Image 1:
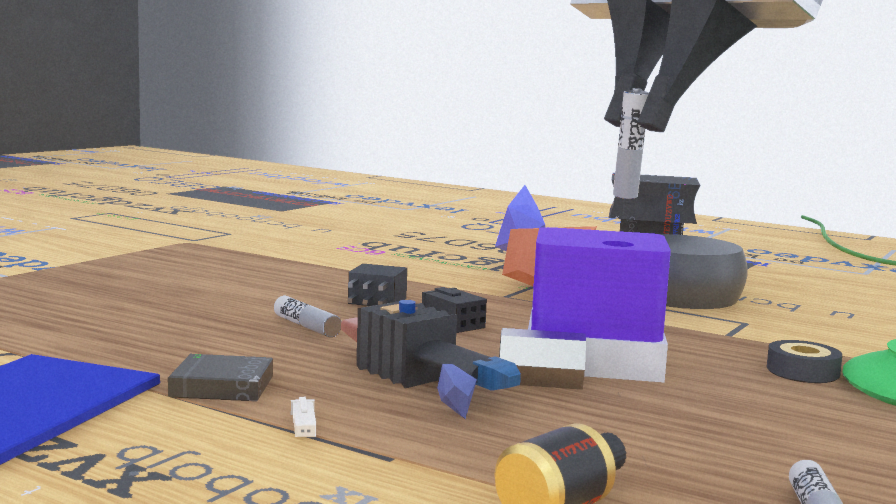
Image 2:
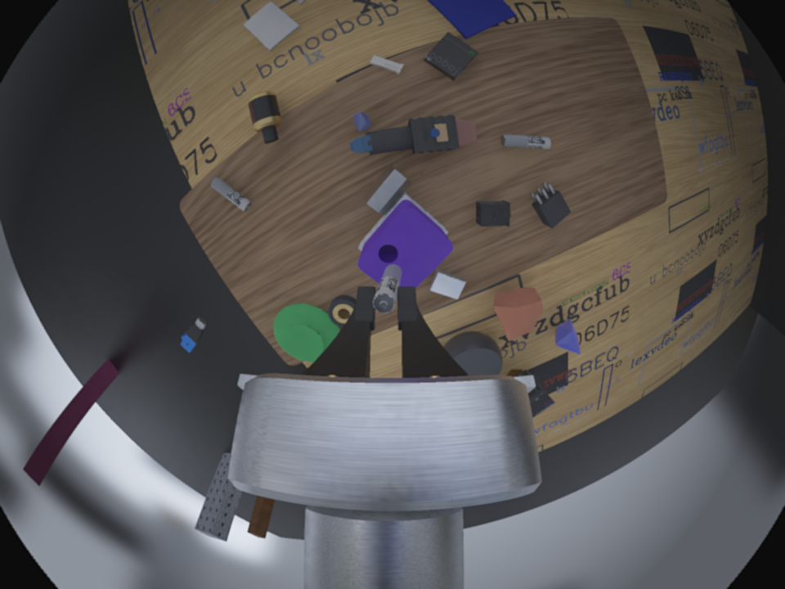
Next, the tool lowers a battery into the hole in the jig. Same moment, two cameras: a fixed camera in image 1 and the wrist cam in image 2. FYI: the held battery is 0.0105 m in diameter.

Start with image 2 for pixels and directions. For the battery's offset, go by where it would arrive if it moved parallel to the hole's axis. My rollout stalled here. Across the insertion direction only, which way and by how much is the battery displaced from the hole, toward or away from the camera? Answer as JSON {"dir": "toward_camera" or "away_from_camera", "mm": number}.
{"dir": "away_from_camera", "mm": 5.2}

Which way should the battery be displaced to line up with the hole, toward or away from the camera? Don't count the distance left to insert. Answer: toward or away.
toward

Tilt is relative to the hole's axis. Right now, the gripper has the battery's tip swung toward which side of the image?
Right

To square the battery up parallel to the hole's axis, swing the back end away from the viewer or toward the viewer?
away

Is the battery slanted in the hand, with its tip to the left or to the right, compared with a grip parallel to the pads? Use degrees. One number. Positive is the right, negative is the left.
6
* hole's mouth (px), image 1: (618, 243)
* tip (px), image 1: (625, 195)
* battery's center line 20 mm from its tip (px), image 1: (630, 149)
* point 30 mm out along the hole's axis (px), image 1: (623, 172)
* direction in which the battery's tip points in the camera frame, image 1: [-0.06, 0.95, 0.31]
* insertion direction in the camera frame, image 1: [-0.04, 0.98, 0.19]
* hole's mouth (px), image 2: (388, 253)
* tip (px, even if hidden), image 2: (393, 272)
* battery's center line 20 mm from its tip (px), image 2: (389, 284)
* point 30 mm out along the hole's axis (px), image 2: (387, 270)
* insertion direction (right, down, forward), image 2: [0.00, -0.46, 0.89]
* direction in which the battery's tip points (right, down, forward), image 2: [0.11, -0.41, 0.91]
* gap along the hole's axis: 19.5 mm
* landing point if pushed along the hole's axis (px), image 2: (393, 261)
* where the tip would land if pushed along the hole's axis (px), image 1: (621, 241)

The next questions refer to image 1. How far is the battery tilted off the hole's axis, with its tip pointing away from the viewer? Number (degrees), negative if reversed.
6

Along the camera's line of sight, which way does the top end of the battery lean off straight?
Toward the camera
